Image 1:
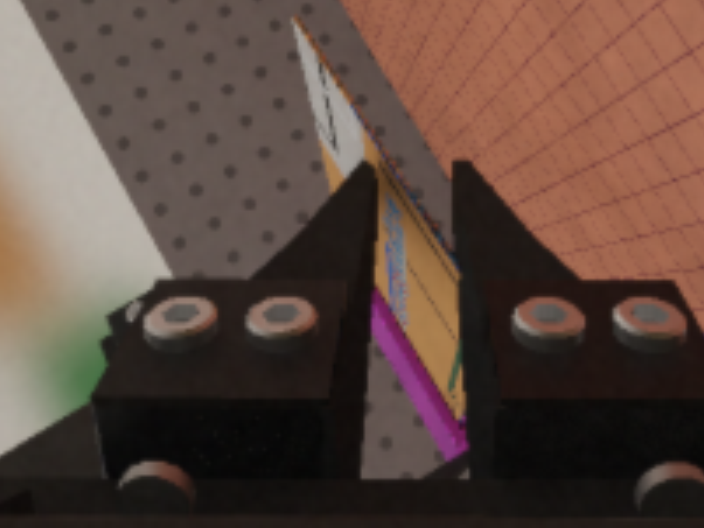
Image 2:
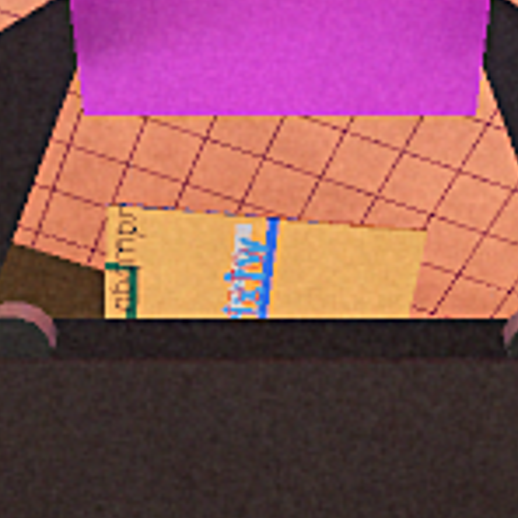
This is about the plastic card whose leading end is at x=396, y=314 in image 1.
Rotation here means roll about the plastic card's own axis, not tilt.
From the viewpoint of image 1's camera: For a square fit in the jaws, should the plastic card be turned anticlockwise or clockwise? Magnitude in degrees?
31° clockwise
